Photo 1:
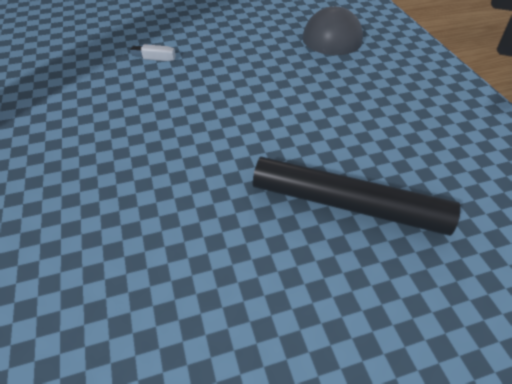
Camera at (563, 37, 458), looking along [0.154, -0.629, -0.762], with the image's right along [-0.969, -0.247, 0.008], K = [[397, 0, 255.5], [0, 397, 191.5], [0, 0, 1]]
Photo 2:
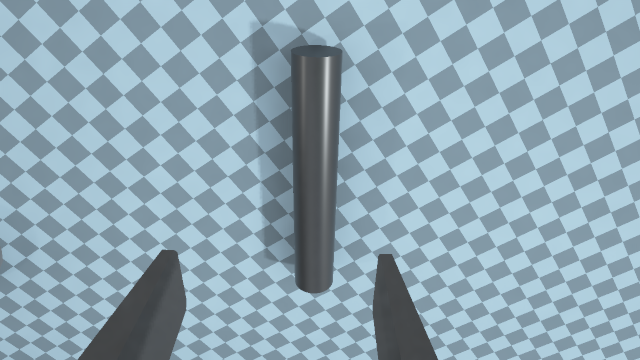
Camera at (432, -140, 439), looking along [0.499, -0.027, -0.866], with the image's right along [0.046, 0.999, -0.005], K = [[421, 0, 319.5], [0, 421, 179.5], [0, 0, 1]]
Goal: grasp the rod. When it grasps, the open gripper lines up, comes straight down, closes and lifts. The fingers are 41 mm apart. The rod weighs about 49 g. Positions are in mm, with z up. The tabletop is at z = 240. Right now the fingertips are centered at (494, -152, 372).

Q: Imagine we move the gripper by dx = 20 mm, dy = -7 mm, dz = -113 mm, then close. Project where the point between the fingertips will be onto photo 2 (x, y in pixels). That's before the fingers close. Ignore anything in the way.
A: (290, 141)

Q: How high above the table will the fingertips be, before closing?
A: 19 mm

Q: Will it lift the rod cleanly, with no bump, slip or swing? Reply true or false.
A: false
